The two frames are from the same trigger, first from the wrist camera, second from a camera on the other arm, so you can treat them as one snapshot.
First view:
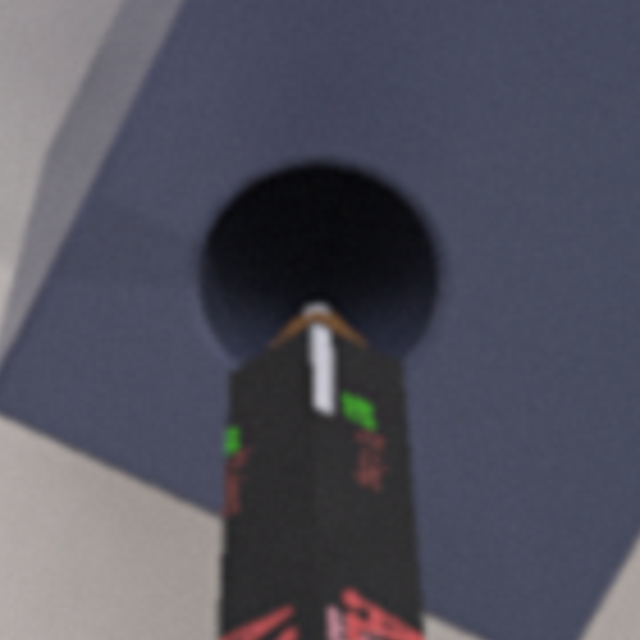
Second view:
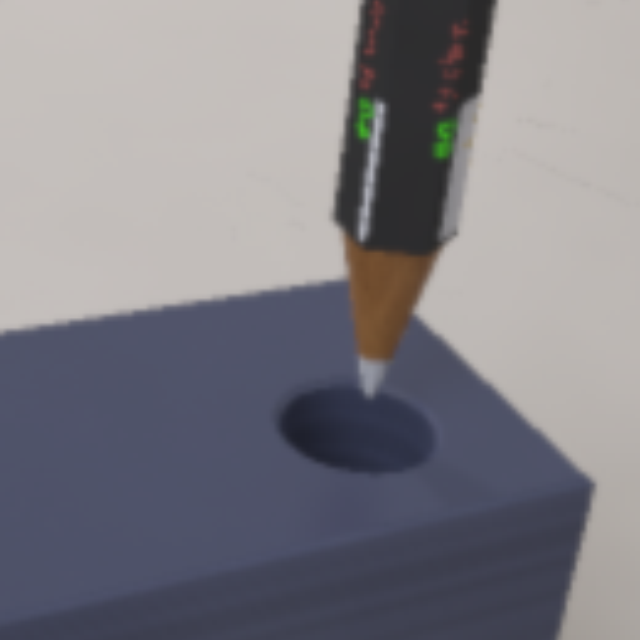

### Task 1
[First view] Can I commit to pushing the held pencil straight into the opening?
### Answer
Yes. It's lined up and straight, so slide it straight in.
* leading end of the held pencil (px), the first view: [317, 314]
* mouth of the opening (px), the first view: [318, 282]
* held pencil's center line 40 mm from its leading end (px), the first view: [322, 596]
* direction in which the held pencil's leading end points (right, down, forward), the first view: [-0.02, -0.37, 0.93]
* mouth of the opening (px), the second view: [358, 423]
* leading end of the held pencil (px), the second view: [369, 392]
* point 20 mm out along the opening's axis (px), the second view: [392, 221]
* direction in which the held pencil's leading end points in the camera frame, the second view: [-0.12, 0.87, 0.48]
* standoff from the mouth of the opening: 3 mm
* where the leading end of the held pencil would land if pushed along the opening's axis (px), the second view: [364, 419]
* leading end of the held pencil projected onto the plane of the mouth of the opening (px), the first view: [318, 298]
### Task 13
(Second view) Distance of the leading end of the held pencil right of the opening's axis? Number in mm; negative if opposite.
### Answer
0
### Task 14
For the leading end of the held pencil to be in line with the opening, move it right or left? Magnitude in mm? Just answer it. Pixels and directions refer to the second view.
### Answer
0 mm
